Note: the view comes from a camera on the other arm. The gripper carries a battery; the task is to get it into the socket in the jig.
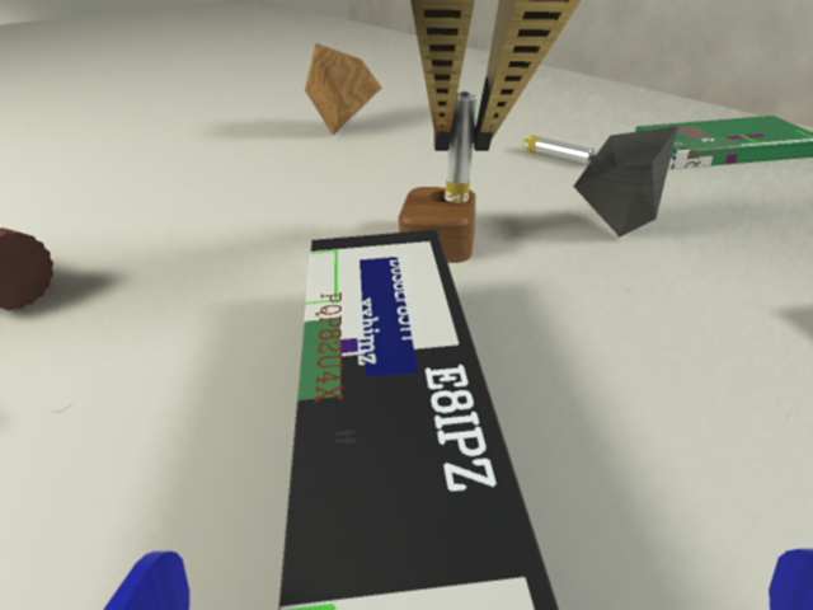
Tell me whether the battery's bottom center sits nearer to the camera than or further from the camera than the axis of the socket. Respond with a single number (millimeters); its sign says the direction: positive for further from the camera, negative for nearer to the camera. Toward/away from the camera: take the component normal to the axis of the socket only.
-5.5
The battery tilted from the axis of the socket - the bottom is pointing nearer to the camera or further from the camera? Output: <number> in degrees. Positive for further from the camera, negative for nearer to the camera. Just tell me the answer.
-1
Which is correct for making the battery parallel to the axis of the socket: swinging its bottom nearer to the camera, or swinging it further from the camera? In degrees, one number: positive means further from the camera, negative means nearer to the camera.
+1
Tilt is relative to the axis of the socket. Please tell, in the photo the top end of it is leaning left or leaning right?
right
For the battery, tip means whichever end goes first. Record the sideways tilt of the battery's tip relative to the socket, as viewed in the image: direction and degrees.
Left, 4°
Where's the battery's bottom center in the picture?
(456, 198)
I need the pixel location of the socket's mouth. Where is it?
(444, 196)
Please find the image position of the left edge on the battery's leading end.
(445, 198)
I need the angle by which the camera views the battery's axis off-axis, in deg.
67°
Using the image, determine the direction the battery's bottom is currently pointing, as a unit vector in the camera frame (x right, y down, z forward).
[-0.02, 0.83, 0.56]
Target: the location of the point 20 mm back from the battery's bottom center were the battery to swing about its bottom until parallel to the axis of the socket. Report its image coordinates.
(457, 154)
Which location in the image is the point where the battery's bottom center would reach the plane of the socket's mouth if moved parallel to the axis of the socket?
(456, 201)
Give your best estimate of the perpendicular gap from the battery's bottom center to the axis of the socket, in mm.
7.9 mm
